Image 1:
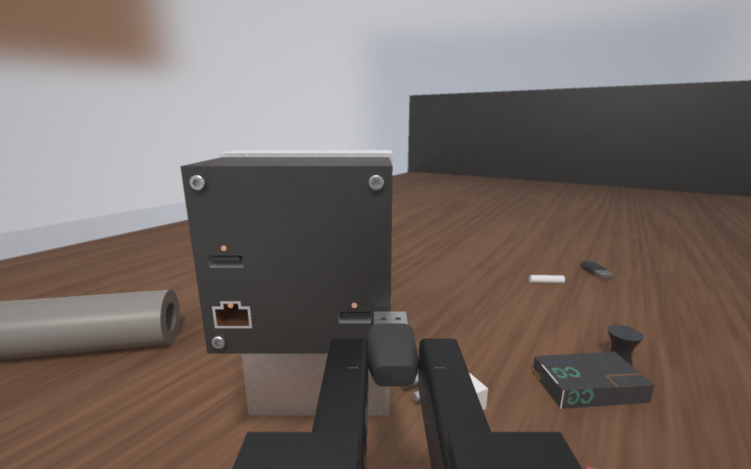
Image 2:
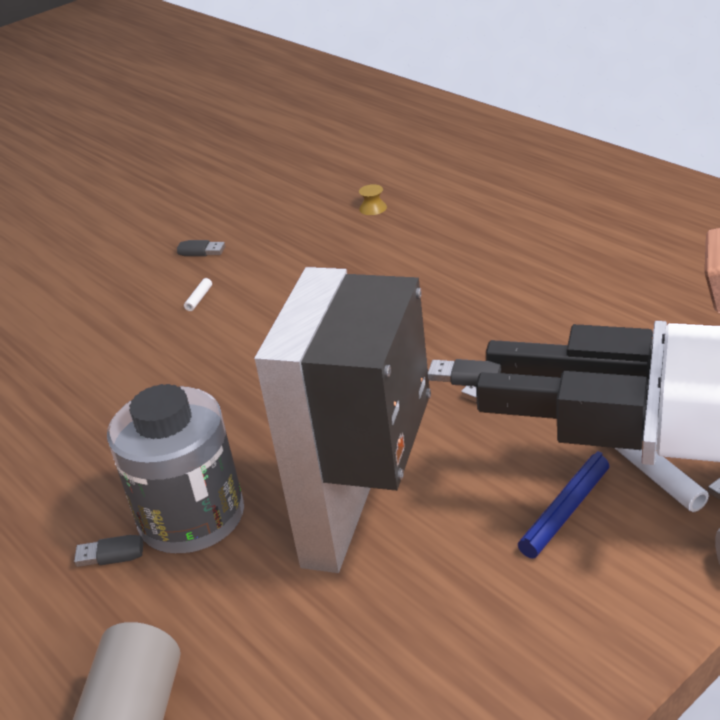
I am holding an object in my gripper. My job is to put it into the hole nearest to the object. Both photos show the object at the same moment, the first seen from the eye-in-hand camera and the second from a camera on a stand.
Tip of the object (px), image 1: [390, 316]
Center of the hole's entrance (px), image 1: [354, 317]
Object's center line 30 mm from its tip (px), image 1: [393, 365]
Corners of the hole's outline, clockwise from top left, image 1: [338, 311], [370, 311], [370, 323], [338, 323]
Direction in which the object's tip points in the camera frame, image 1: [0.00, -0.28, 0.96]
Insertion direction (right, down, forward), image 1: [0.00, -0.28, 0.96]
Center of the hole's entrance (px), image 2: [422, 387]
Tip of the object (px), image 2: [430, 370]
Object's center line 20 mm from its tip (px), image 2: [469, 373]
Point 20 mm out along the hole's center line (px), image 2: [461, 391]
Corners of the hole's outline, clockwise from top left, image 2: [424, 376], [425, 383], [419, 399], [418, 391]
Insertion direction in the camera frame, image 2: [-0.96, -0.07, 0.28]
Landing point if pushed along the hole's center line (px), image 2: [427, 369]
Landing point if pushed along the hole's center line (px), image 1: [389, 314]

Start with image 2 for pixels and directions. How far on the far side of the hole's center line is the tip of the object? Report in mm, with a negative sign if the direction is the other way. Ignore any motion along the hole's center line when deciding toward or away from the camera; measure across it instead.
9.6

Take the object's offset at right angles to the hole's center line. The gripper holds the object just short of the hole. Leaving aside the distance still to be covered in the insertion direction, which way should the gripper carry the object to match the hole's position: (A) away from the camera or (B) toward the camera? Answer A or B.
B

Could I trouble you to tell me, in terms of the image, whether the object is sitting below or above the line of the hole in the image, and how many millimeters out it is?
Above, 9.2 mm

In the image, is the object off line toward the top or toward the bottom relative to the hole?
Toward the top
